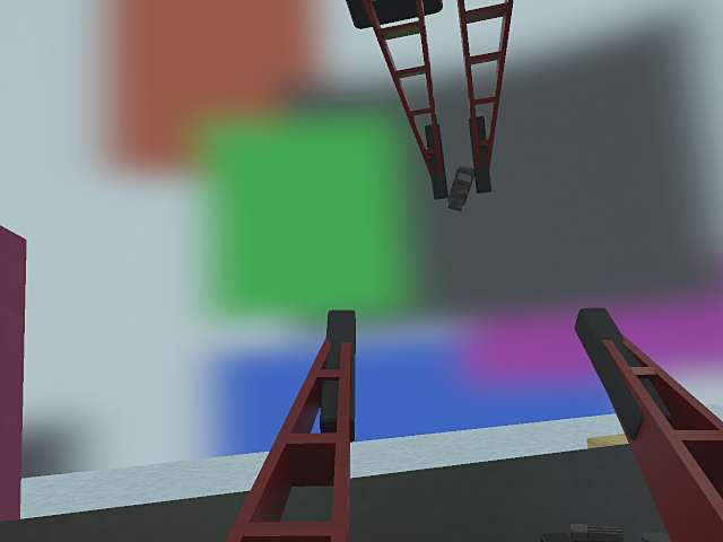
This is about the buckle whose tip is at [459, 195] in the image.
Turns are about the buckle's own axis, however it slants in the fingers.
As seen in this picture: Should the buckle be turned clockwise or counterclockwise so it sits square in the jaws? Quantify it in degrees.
counterclockwise, 24.2 degrees
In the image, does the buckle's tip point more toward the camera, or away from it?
toward
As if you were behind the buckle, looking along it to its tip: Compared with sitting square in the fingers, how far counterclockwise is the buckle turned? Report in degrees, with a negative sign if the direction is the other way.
24.2
